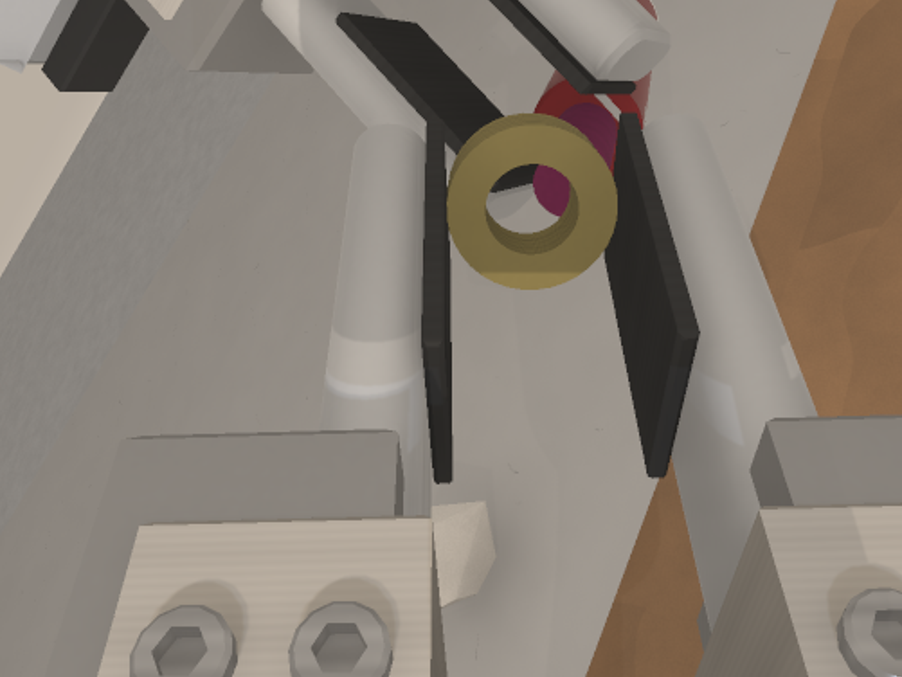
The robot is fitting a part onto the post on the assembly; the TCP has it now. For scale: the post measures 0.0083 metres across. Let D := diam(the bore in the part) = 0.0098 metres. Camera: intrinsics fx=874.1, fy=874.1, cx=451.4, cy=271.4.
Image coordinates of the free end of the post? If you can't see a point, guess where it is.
(569, 185)
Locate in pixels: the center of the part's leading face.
(526, 191)
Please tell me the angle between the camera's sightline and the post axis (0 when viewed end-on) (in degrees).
21
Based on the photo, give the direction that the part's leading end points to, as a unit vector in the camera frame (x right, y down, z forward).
[0.01, -0.34, 0.94]
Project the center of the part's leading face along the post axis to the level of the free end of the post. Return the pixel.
(530, 182)
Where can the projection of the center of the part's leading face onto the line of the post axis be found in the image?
(566, 194)
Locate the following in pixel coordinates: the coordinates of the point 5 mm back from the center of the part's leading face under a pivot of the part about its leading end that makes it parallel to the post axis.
(519, 208)
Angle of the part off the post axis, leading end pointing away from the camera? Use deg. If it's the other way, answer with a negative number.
10
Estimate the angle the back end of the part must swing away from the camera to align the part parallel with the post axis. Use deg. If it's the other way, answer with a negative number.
10
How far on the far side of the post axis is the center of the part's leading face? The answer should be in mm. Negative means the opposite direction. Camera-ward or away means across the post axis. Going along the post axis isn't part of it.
1.4
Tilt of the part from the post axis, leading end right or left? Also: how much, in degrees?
10° left
